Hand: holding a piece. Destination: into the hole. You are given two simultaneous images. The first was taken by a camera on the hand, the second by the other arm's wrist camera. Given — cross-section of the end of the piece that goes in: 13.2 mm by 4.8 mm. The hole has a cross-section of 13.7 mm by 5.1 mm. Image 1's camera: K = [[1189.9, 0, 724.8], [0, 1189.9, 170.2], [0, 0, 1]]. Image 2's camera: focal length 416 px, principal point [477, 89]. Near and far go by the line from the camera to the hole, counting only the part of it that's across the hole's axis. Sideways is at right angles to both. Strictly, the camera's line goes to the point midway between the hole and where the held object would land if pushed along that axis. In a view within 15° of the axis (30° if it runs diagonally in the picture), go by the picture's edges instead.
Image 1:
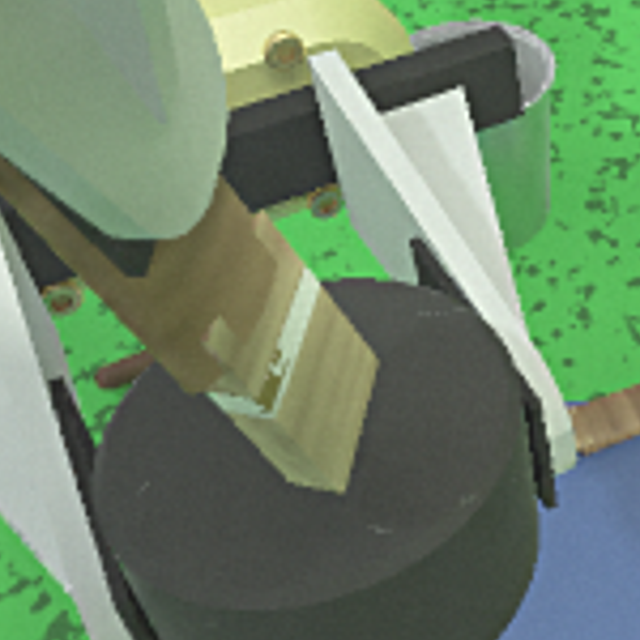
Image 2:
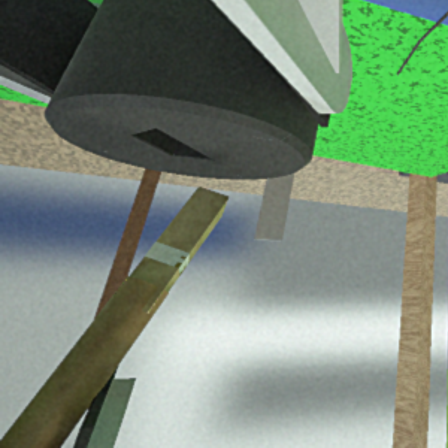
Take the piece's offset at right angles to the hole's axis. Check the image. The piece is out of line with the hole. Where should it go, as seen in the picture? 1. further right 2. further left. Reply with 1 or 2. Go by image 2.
2
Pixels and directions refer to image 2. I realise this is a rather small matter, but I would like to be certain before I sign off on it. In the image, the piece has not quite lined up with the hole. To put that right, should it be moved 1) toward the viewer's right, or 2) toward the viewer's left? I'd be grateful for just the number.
2
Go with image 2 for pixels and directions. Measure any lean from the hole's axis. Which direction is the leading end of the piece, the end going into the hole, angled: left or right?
right
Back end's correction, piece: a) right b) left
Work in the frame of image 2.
a
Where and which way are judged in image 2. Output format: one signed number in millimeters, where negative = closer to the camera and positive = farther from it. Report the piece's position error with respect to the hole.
7.0
